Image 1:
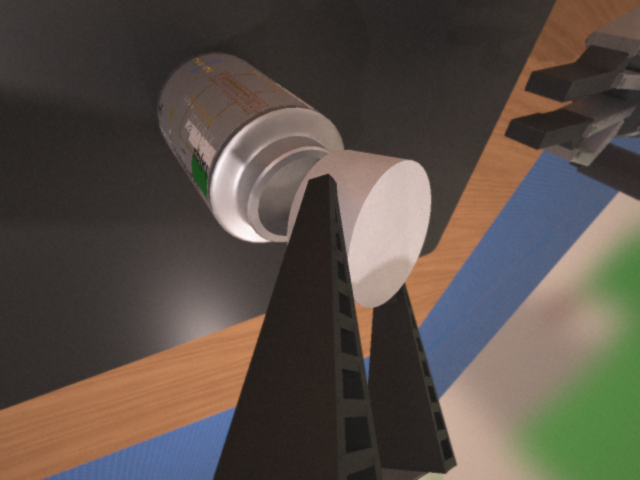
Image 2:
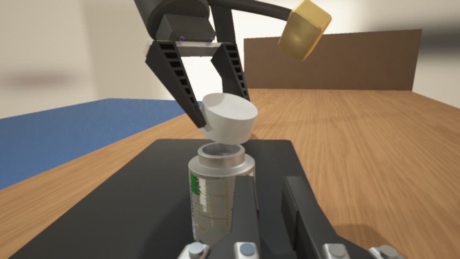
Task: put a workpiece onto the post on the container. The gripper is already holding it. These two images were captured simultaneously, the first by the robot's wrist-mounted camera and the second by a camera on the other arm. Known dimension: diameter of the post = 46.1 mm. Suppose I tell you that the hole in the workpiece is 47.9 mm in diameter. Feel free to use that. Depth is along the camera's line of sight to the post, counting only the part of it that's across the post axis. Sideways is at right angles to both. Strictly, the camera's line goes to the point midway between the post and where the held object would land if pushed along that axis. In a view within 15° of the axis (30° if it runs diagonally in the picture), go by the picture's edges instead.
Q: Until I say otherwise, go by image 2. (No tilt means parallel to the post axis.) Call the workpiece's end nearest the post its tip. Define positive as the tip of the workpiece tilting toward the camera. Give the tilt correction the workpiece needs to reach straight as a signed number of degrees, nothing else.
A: 16
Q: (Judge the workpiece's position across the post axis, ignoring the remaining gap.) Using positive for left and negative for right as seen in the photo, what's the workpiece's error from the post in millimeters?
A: -3.3 mm
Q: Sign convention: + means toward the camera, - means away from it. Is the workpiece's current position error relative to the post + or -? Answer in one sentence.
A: The error is +.
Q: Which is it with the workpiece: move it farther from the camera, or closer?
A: Move it farther from the camera, 3.7 mm.
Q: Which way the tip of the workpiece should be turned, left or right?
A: It should be turned to the right.
